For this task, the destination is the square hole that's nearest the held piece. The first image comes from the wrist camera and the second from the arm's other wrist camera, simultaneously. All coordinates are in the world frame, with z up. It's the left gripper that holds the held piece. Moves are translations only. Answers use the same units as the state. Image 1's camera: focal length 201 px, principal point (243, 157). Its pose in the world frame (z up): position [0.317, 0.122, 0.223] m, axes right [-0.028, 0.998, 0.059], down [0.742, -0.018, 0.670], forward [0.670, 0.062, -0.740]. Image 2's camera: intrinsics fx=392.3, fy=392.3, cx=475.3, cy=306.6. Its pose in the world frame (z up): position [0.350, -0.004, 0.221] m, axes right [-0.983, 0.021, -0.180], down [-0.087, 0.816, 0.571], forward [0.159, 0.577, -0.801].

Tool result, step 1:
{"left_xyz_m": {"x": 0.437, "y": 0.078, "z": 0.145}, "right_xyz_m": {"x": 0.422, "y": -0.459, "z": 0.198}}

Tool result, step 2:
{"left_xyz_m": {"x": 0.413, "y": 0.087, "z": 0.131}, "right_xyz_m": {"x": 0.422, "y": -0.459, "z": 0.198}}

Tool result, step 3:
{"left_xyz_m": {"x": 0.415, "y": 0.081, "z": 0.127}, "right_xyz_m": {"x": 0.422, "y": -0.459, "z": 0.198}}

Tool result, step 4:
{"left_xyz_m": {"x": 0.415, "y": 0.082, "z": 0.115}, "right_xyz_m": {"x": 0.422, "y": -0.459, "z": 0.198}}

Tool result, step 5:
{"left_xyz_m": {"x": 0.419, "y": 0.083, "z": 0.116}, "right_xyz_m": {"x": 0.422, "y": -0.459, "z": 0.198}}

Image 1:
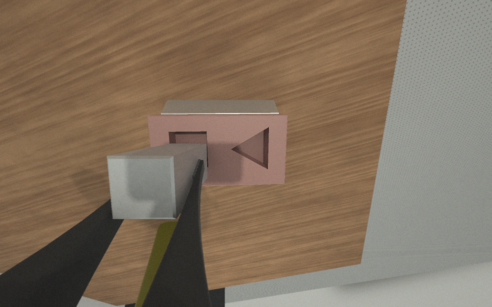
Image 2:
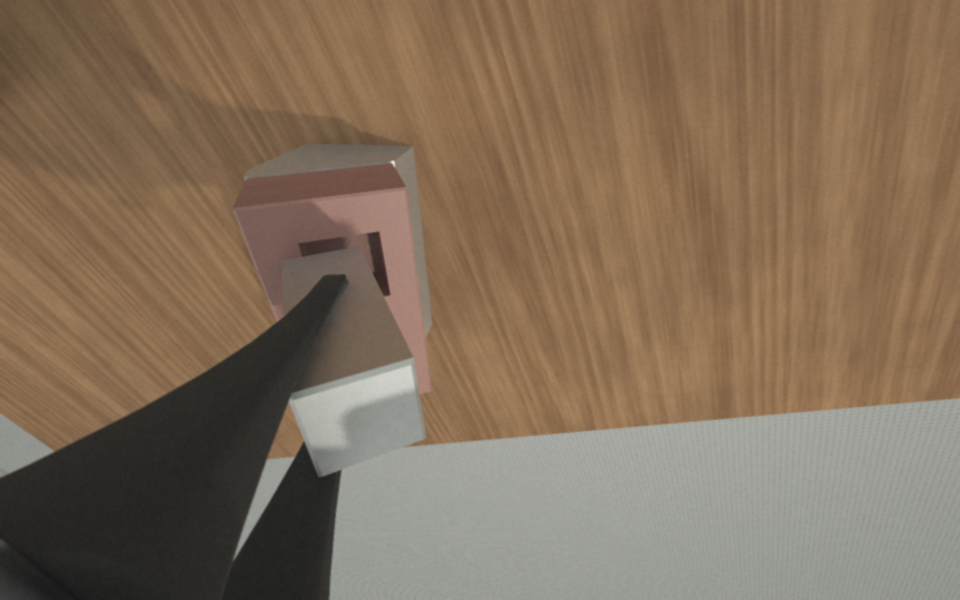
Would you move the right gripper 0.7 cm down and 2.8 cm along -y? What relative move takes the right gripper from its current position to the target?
{"x": 0.000, "y": -0.028, "z": -0.007}

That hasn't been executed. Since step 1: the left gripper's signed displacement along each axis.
{"x": -0.018, "y": 0.005, "z": -0.029}

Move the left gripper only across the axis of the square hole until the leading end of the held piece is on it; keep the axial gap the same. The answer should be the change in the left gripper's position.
{"x": -0.007, "y": -0.002, "z": -0.004}
